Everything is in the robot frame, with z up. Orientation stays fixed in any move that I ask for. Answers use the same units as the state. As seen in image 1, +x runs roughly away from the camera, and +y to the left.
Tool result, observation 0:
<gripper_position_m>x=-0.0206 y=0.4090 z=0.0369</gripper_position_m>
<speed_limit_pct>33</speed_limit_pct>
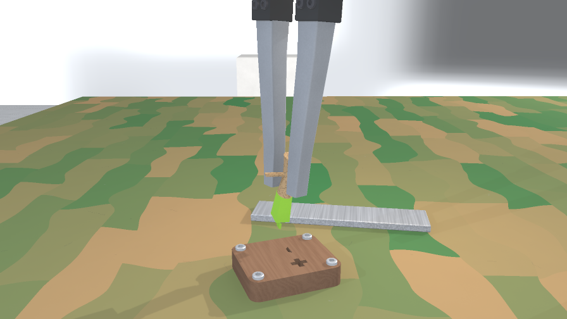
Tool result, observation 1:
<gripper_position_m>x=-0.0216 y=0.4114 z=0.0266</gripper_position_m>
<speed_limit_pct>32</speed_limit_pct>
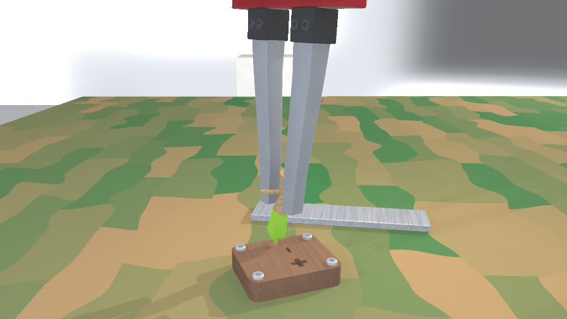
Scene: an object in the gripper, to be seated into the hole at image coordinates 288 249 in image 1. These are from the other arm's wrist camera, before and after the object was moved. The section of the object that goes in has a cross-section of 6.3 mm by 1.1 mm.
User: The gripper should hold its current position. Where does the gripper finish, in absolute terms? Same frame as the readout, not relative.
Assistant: x=-0.0216 y=0.4114 z=0.0266
